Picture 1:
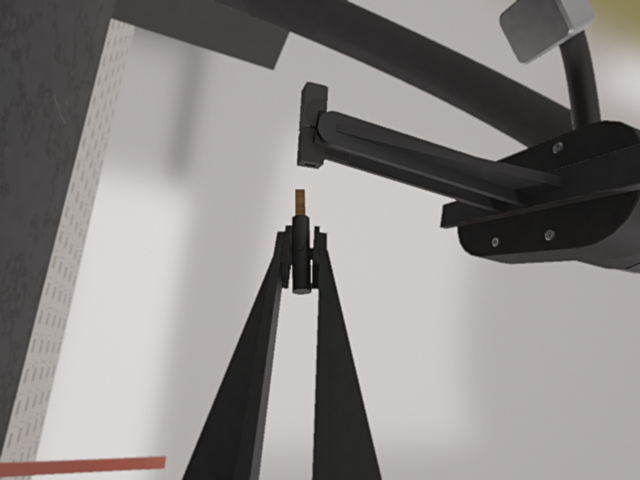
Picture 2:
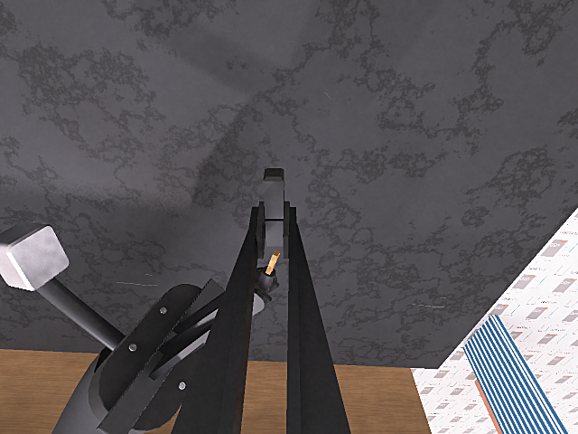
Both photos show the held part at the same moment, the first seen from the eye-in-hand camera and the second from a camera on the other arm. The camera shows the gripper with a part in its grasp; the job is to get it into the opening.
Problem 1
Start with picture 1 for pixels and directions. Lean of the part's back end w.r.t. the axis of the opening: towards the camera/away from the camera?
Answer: Towards
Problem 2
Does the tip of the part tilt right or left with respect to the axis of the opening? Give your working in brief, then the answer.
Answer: Tip at (300, 190)
30 mm back along its center line: (301, 257)
If it were straight, that would be at (295, 262)
The difference has a component of 5.6 px right
At about 2.52 px/mm, that's 5.6 / 2.52 = 2.2 mm
Its back end leans asin(2.2 / 30) = 4° that way, so its tip points left
Answer: Left
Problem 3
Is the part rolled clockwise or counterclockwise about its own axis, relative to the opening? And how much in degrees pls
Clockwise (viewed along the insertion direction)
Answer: Counterclockwise, 20 degrees
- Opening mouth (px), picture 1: (309, 165)
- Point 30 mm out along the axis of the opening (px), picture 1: (305, 235)
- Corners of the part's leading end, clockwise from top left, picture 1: (294, 189), (305, 188), (305, 191), (295, 192)
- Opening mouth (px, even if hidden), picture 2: (275, 239)
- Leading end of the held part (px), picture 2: (276, 253)
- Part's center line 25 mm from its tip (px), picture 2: (263, 286)
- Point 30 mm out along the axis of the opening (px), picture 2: (277, 284)
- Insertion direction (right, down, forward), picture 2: [0.00, -0.80, -0.60]
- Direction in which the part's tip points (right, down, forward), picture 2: [0.31, -0.76, -0.57]
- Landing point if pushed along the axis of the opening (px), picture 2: (276, 234)
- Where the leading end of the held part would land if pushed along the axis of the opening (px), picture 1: (301, 163)
